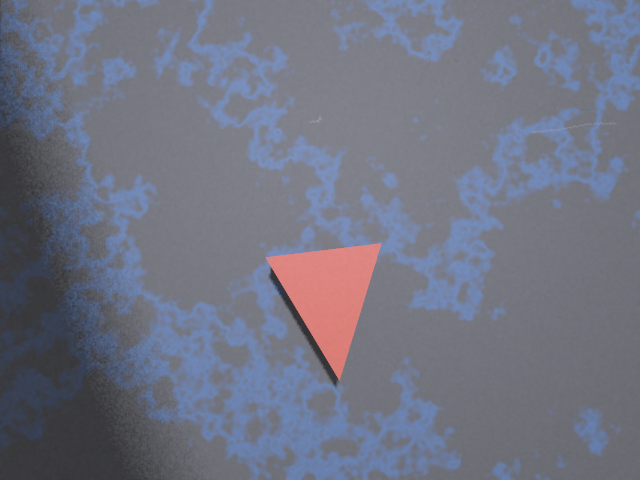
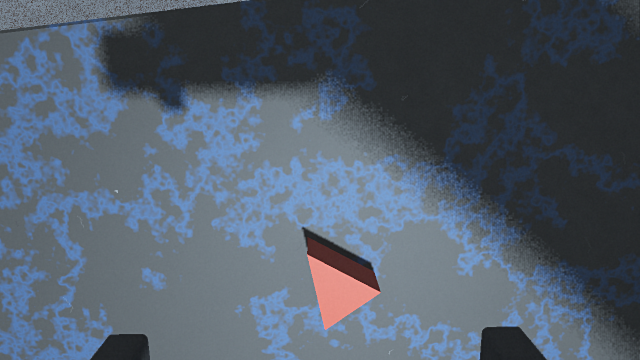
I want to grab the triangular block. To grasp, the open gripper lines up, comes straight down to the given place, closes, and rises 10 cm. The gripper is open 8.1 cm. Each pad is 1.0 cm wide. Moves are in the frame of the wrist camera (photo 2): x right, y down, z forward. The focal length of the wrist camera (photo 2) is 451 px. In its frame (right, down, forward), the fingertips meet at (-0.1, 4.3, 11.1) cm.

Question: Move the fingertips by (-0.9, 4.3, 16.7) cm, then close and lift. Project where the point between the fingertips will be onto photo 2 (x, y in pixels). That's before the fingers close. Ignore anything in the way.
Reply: (304, 319)

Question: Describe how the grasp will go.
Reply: A finger catches its edge, and pushes it aside.
